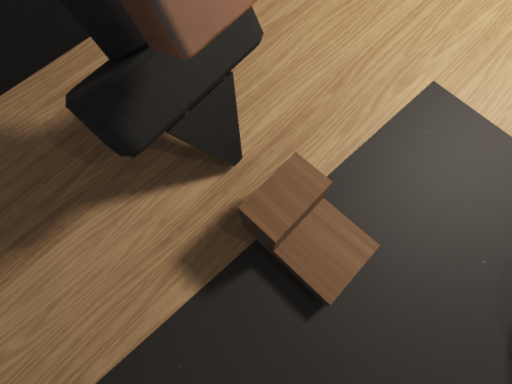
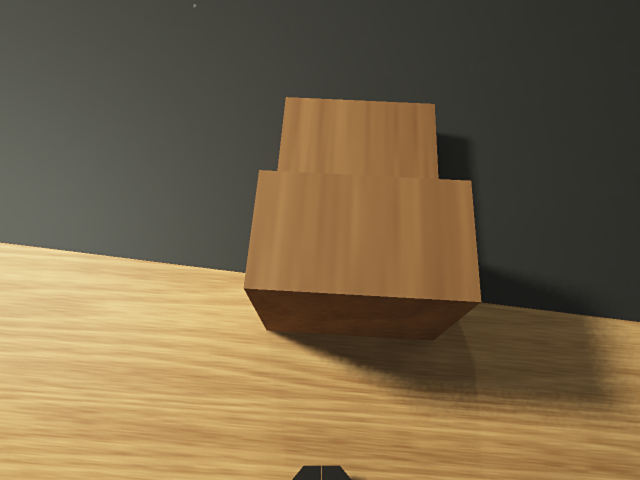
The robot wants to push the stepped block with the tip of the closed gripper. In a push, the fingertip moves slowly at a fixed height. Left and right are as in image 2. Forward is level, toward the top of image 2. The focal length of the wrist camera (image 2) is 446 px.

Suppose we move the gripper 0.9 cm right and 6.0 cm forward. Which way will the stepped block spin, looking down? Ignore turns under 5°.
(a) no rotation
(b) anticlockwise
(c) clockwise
a

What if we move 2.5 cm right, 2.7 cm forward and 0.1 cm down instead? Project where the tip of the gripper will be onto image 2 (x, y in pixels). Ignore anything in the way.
(403, 373)

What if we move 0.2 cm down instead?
(321, 472)
